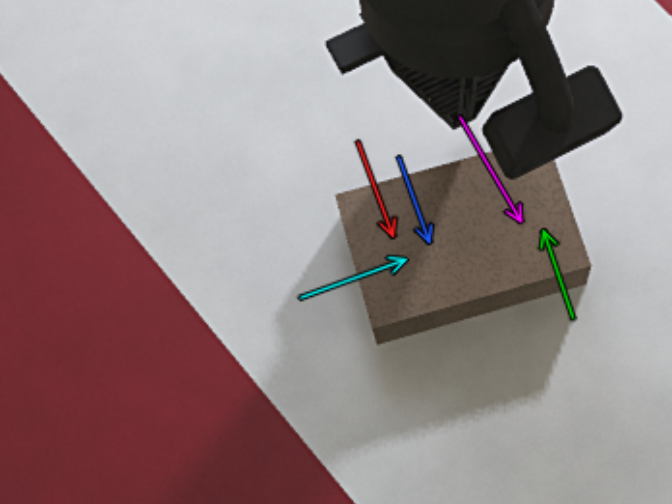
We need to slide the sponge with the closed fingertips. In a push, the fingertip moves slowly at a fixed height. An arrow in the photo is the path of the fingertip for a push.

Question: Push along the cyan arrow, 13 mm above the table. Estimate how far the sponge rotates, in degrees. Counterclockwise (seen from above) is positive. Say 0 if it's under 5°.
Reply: 0
